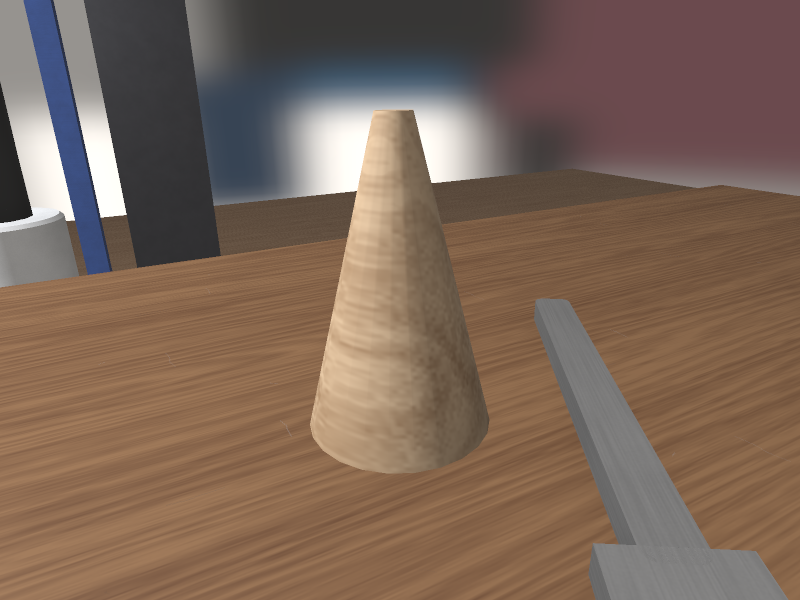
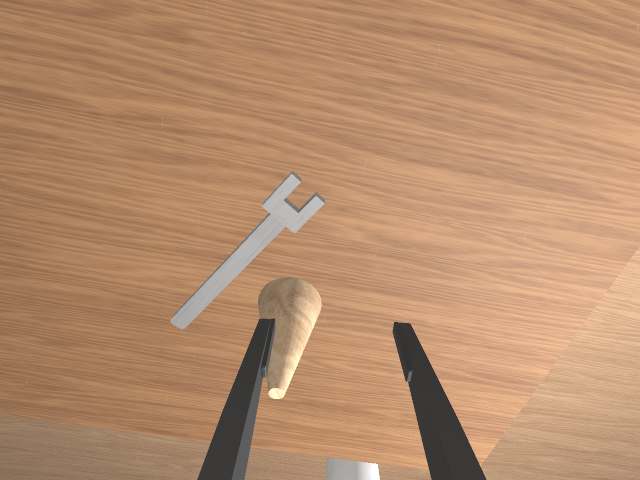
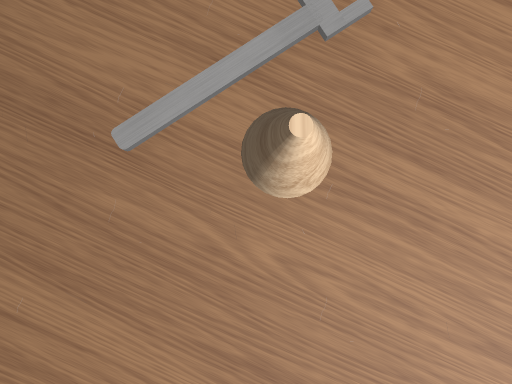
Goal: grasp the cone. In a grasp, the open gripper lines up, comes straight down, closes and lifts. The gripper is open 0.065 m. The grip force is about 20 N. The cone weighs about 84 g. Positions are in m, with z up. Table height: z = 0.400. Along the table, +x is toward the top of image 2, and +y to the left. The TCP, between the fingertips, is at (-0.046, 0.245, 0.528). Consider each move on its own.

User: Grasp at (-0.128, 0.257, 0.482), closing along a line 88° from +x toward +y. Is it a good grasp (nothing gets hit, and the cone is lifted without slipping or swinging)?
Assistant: No

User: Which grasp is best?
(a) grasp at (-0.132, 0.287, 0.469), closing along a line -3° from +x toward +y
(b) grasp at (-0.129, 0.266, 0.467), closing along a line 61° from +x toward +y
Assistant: (a)

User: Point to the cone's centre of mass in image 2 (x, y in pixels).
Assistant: (286, 325)

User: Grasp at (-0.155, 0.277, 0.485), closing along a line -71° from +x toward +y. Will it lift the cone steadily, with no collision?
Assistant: No

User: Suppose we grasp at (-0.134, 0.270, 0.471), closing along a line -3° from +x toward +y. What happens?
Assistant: A finger catches its edge, and pushes it aside.

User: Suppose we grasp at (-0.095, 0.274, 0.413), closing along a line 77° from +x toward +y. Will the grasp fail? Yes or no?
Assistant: Yes

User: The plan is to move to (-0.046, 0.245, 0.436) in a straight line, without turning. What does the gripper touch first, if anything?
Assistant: Nothing

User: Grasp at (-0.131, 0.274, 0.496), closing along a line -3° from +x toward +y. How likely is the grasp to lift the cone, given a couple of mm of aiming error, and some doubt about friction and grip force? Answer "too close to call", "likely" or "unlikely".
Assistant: unlikely

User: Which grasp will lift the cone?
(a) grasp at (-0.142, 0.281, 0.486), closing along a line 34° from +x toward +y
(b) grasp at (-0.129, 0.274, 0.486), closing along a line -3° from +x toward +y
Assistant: (a)
